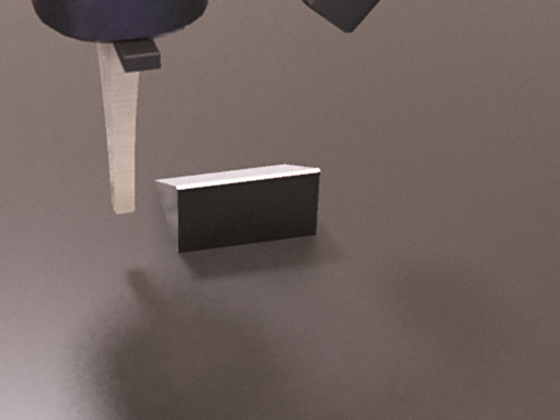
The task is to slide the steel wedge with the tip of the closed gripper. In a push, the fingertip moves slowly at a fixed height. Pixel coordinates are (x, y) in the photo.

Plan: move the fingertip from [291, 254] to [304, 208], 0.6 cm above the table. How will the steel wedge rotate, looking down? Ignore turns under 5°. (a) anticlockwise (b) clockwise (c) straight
a
